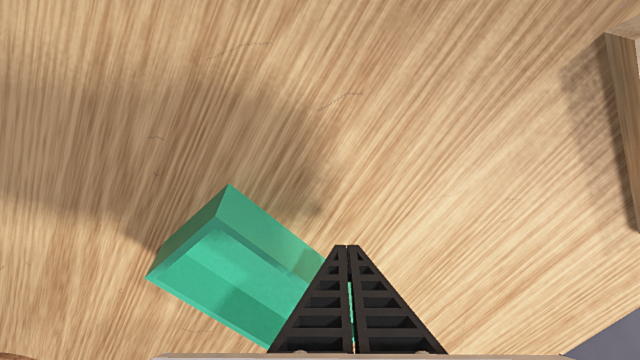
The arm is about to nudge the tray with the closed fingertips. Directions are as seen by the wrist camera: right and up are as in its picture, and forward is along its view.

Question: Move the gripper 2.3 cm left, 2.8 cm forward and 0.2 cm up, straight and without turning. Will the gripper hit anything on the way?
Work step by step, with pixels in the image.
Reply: Path of the gripper's tip: (346, 248) to (301, 235)
Height above the table: 2.1 cm to -0.3 cm
After 1.9 cm, a finger hits the tray at (293, 273).
Answer: Yes.

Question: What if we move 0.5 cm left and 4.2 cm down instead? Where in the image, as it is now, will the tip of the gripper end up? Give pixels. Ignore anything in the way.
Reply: (335, 339)

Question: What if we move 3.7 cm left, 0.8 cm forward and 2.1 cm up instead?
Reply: (270, 202)
